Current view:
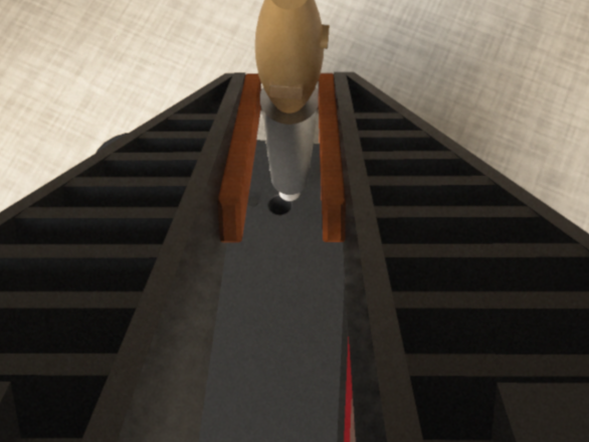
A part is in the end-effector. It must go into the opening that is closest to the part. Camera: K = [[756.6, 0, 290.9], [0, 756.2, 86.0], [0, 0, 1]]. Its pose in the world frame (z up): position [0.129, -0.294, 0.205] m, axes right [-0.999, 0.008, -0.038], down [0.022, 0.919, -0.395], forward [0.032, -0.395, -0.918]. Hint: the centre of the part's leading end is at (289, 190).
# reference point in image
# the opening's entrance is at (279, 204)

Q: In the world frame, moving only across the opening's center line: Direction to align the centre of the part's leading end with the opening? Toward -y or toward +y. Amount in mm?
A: 0 mm

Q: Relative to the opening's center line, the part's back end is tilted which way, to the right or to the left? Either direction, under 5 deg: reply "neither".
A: neither

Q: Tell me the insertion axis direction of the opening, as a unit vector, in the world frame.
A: [0.03, 0.32, -0.95]

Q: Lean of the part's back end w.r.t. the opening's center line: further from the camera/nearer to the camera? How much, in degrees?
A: nearer, 12 deg

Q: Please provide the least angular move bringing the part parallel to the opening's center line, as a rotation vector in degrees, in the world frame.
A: [12, 1, 1]

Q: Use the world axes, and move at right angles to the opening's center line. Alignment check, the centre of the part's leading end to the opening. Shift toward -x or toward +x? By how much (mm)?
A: +x, 2 mm

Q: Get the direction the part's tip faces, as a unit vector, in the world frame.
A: [0.04, 0.12, -0.99]
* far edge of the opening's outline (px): (279, 194)
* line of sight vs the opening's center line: 33 deg
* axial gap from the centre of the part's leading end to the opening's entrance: 5 mm
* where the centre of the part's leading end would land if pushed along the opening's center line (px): (290, 204)
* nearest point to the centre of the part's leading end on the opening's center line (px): (279, 190)
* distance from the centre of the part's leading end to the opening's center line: 2 mm
